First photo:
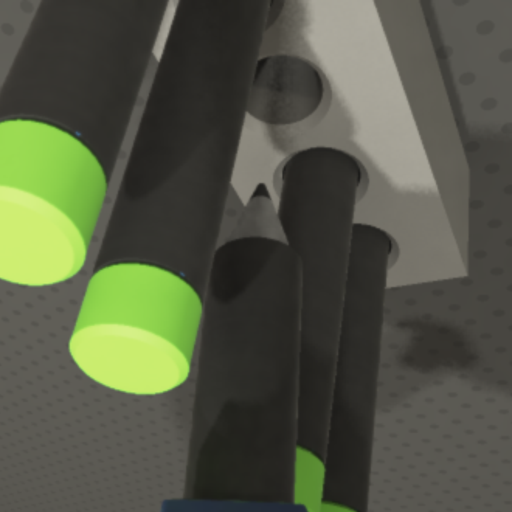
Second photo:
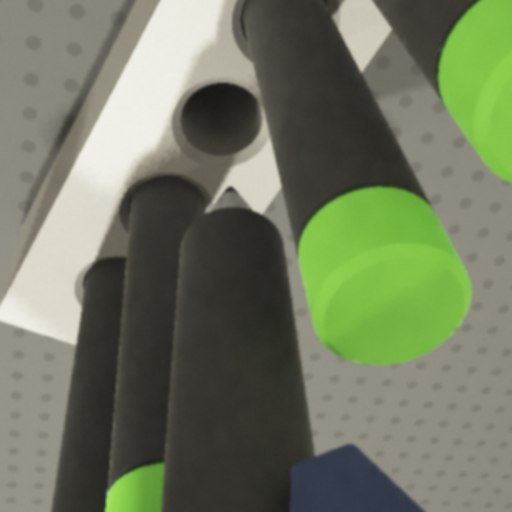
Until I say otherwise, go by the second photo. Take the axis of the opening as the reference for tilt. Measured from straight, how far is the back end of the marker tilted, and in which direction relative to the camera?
4°, toward the camera

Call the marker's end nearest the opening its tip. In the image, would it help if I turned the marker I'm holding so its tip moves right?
No

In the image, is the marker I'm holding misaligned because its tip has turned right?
Yes
